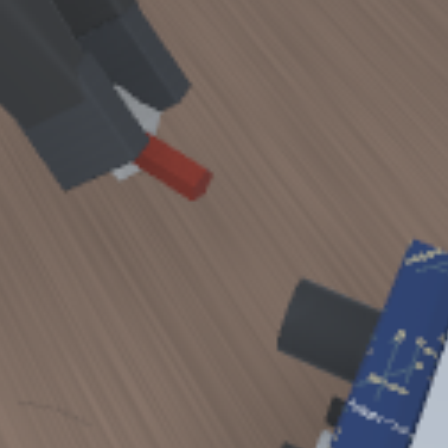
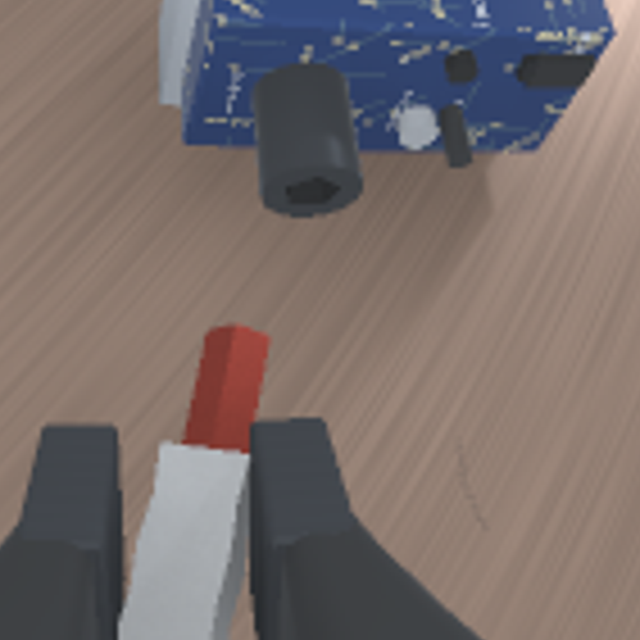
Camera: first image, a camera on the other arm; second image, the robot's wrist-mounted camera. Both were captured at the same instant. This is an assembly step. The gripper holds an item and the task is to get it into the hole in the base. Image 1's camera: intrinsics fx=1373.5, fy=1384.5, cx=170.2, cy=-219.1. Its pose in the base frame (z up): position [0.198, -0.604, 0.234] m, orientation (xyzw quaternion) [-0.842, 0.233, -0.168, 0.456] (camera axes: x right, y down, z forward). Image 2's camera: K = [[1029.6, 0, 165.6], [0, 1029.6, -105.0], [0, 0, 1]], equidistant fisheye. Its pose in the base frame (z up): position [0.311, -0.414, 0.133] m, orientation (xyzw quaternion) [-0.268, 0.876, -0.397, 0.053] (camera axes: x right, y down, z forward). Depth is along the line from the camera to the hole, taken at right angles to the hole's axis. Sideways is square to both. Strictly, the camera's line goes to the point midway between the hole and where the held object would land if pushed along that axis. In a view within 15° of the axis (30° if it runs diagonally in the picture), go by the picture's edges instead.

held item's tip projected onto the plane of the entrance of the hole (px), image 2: (229, 153)
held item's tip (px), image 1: (202, 185)
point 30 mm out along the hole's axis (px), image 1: (143, 249)
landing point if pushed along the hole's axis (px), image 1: (319, 233)
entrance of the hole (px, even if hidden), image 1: (290, 313)
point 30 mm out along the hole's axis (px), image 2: (335, 412)
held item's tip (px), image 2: (239, 336)
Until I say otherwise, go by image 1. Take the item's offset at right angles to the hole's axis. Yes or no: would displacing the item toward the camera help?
Yes
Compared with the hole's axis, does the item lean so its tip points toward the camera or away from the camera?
toward
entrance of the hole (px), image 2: (311, 192)
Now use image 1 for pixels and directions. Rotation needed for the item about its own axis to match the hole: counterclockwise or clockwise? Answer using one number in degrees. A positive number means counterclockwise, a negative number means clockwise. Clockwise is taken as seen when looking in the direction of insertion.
-17
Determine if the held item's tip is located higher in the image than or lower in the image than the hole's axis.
higher
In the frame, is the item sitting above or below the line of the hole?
Above
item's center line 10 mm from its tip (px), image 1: (161, 159)
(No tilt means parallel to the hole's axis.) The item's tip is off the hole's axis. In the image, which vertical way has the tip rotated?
Down
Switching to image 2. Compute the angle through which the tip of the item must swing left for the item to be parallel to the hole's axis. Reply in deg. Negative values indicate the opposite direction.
13
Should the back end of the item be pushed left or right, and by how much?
Right, 13°
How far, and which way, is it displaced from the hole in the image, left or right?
9.8 mm left
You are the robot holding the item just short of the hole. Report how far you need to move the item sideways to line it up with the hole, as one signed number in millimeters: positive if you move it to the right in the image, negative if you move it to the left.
+9.8 mm
